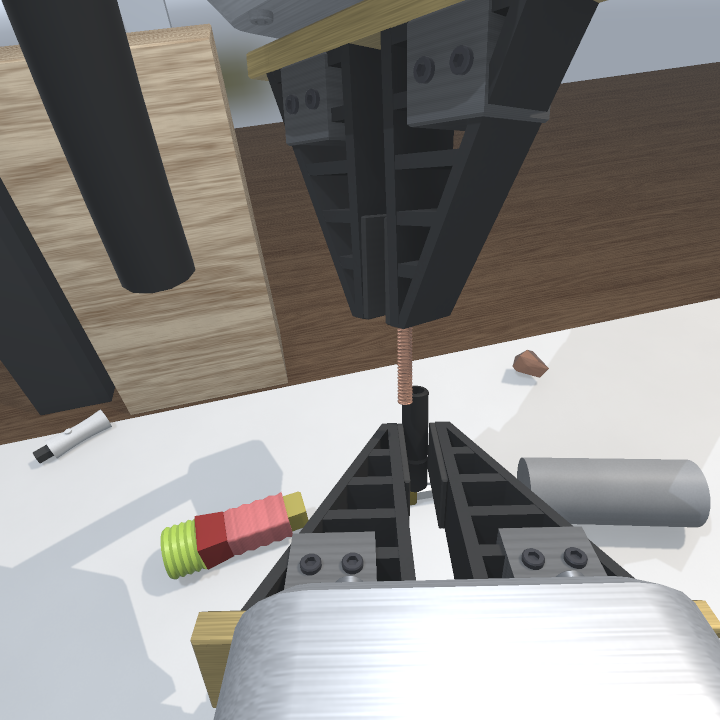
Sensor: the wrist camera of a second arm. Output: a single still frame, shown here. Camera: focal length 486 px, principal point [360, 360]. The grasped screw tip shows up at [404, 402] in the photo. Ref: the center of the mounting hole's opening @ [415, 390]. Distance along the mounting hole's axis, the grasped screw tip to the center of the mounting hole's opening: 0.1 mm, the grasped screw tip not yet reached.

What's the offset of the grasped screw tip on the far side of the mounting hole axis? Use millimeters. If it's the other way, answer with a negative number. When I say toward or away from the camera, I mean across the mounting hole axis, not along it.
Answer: -8.6
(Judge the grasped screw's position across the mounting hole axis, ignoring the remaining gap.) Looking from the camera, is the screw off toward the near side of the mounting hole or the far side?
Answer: Near side
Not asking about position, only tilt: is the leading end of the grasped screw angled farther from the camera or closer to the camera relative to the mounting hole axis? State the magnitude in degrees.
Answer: 0°
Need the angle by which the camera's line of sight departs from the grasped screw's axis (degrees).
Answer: 65°
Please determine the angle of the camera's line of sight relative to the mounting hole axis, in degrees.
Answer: 67°
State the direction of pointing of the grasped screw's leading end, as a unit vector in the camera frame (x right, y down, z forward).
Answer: [0.03, 0.94, 0.33]
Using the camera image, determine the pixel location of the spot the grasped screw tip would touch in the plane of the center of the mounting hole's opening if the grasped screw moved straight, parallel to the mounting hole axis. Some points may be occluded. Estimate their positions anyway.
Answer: [404, 402]
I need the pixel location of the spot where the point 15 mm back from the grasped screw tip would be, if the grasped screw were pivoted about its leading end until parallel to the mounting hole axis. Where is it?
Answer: [404, 348]
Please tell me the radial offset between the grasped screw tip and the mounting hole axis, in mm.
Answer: 9.0 mm
